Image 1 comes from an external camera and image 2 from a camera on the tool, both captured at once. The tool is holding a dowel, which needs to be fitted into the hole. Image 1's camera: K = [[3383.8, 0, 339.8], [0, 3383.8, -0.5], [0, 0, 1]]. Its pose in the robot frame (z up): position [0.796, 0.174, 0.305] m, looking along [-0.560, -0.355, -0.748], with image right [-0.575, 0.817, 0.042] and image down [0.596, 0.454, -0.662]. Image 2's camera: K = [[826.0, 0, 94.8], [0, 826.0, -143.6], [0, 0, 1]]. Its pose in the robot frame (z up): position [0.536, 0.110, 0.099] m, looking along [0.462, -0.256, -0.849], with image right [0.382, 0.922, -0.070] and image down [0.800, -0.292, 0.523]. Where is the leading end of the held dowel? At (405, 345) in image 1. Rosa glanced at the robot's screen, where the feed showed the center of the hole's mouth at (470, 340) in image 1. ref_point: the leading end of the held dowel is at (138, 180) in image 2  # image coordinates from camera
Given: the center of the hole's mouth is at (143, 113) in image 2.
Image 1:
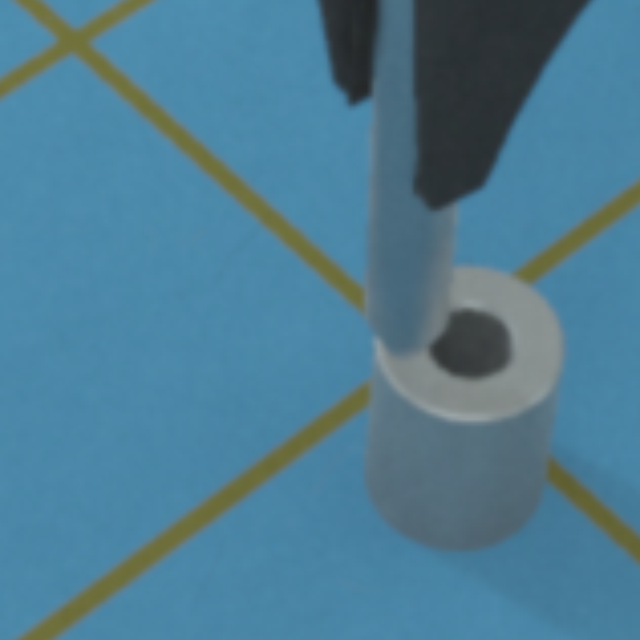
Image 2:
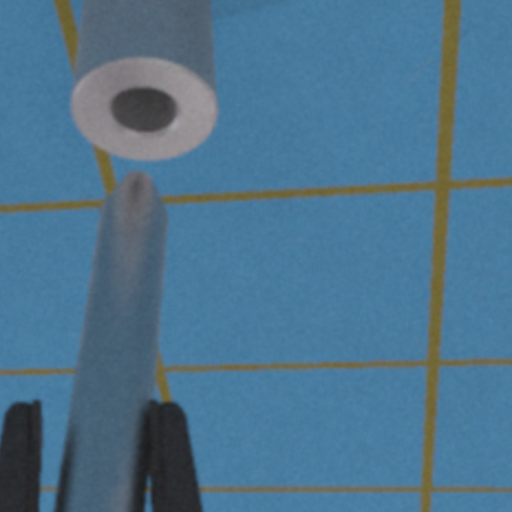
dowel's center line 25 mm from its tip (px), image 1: (414, 175)
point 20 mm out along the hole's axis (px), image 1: (485, 219)
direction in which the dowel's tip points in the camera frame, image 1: [-0.02, 0.72, 0.70]
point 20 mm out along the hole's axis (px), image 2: (140, 255)
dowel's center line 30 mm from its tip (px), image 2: (109, 428)
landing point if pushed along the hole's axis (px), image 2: (139, 153)
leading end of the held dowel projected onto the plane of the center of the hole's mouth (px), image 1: (402, 370)
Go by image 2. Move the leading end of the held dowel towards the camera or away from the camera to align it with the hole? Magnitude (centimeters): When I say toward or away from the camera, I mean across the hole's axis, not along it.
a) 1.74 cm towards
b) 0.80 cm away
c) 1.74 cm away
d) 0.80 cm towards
d
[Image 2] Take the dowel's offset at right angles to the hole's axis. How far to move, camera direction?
8.0 mm toward the camera.
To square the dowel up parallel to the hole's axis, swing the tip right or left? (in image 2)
left
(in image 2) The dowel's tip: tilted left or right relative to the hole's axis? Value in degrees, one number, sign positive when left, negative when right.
-4
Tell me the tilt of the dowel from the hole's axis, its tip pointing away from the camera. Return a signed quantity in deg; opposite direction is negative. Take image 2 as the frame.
1
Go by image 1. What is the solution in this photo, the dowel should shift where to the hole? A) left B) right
B
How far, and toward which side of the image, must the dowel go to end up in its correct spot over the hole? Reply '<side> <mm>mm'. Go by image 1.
right 6.5mm
